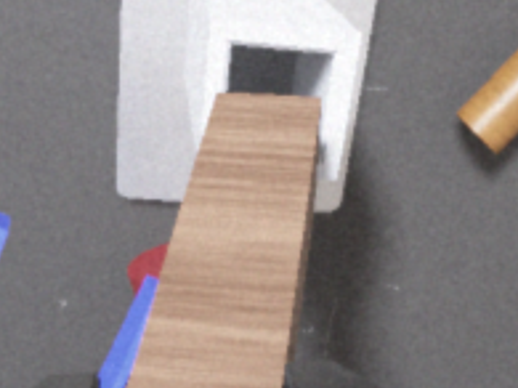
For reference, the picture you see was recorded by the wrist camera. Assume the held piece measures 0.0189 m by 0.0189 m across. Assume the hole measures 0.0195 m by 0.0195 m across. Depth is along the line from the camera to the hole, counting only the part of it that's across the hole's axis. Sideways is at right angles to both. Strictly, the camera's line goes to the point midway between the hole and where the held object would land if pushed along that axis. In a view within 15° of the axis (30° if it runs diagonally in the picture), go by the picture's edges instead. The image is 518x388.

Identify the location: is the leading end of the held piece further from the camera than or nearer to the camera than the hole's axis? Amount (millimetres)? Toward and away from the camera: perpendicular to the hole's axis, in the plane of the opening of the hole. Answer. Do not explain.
3.2 mm further
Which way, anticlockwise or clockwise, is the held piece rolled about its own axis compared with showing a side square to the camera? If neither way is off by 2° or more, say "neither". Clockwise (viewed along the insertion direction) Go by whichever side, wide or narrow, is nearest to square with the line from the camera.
anticlockwise
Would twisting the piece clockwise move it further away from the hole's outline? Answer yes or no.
No
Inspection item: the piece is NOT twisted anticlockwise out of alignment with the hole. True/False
False
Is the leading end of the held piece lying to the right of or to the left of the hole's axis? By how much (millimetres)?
4.3 mm left
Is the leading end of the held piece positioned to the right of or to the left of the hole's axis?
left
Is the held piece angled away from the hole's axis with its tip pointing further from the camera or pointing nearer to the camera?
nearer
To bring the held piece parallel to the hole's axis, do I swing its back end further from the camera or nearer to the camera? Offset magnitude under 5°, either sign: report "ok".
nearer
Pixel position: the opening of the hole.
(277, 104)
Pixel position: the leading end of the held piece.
(268, 142)
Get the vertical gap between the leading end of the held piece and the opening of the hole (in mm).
8.2
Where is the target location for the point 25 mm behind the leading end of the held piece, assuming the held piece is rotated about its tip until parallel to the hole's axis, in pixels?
(285, 188)
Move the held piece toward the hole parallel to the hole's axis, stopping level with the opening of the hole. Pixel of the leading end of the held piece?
(263, 129)
